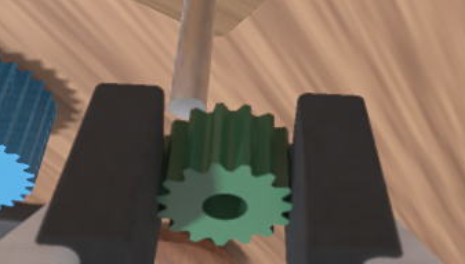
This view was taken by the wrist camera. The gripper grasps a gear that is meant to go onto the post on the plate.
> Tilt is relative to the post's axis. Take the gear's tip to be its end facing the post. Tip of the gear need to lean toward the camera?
Yes
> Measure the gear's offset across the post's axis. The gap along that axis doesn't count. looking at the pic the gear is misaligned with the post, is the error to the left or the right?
to the right
